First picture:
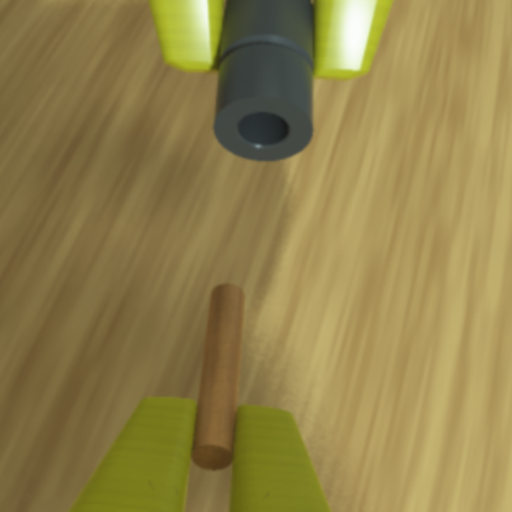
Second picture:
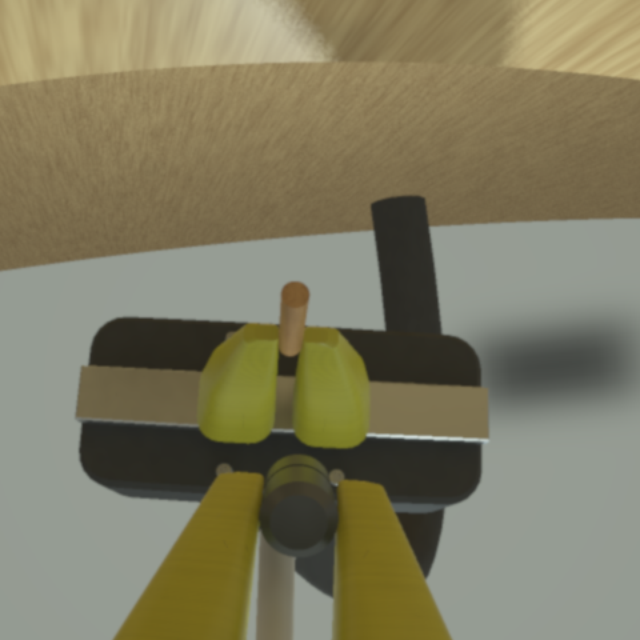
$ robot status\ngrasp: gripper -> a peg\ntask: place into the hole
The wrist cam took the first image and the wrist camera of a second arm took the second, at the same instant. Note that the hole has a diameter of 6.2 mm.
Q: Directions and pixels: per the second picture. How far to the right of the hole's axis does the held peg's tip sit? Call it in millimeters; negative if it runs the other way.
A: -0.4

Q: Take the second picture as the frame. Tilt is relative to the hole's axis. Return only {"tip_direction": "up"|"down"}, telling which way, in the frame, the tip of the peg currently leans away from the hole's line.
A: {"tip_direction": "up"}

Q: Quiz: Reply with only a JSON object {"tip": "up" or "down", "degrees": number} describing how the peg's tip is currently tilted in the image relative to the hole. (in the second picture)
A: {"tip": "up", "degrees": 19}

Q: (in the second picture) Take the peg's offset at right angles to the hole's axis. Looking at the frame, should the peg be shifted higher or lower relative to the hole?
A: Lower

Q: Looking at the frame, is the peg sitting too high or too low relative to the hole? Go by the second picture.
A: Too high

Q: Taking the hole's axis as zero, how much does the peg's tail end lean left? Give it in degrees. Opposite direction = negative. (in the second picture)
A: 2

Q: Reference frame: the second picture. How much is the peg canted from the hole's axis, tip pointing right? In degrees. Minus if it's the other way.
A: 2
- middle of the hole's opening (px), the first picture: (263, 130)
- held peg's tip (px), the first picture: (227, 296)
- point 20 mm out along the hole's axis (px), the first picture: (255, 273)
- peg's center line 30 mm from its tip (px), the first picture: (212, 454)
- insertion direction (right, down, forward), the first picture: [0.09, -0.86, 0.50]
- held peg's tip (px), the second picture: (295, 294)
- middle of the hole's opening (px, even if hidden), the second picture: (297, 487)
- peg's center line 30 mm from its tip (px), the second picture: (290, 343)
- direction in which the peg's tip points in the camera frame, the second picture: [0.05, -0.24, -0.97]
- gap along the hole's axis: 3.4 mm
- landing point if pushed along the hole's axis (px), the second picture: (295, 293)
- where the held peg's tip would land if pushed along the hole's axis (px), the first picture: (229, 277)
